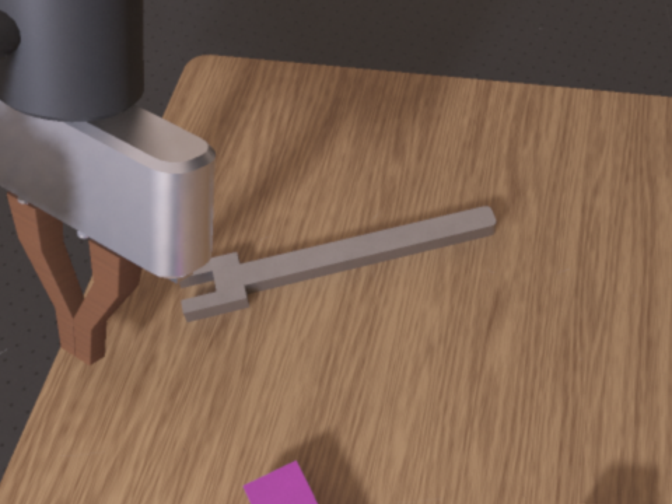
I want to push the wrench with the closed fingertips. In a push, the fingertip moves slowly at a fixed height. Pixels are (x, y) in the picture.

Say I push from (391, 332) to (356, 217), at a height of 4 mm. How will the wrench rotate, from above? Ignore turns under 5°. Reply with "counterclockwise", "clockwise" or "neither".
counterclockwise
